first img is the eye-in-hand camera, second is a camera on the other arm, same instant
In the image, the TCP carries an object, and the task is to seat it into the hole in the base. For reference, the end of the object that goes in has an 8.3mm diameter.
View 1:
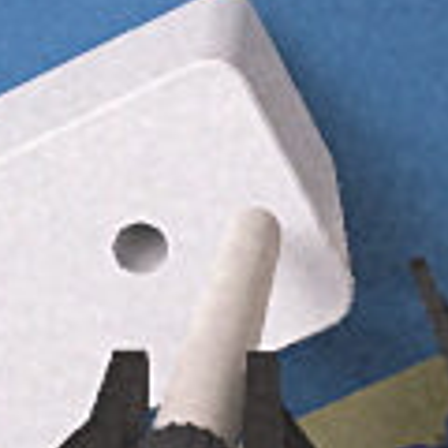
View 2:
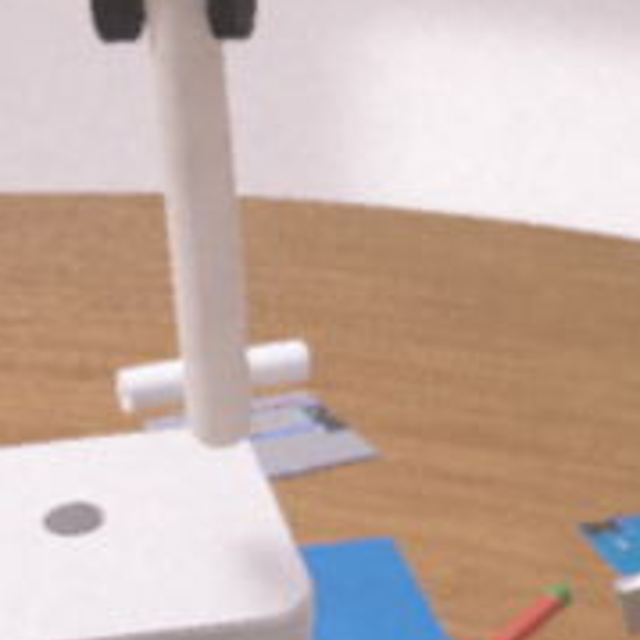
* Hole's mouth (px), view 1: [140, 248]
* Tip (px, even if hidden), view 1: [256, 227]
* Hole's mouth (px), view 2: [74, 518]
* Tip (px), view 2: [222, 447]
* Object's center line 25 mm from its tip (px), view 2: [206, 255]
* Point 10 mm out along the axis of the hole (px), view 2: [66, 453]
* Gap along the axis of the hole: 9.3 mm
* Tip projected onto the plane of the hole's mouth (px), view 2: [223, 508]
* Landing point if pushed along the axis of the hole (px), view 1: [257, 203]
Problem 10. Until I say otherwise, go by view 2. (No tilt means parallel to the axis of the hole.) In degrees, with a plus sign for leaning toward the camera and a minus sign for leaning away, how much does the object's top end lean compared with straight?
-6.2°
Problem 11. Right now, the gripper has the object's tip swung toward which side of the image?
Right
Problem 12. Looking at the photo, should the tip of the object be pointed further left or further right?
It should be pointed further left.
